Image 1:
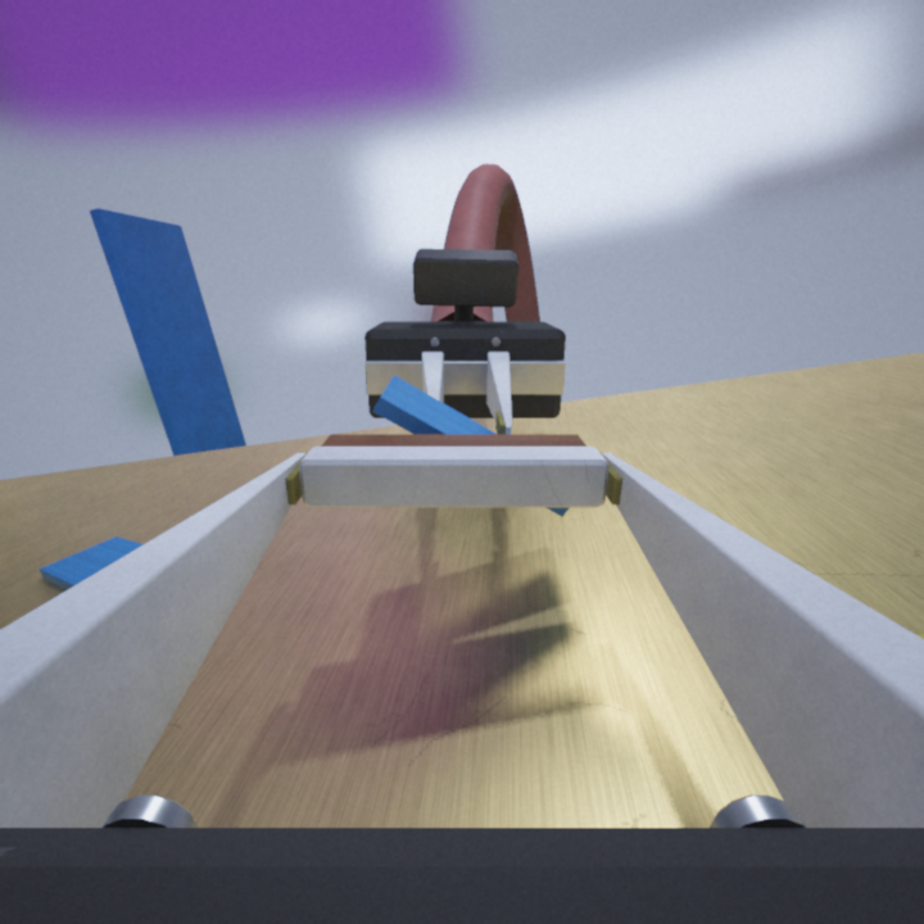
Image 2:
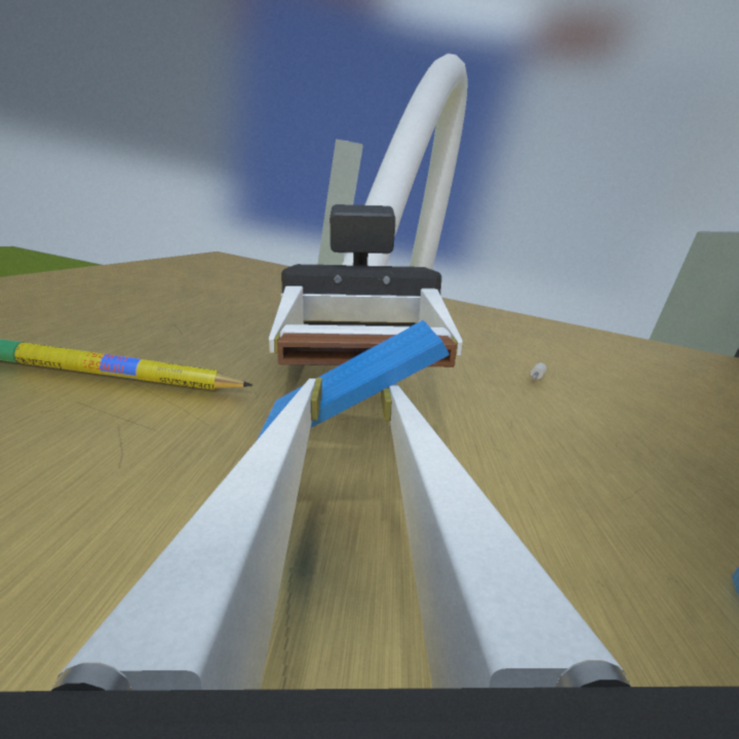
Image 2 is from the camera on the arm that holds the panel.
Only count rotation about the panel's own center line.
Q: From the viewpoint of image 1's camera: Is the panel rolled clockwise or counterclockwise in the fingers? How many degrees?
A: clockwise, 31 degrees
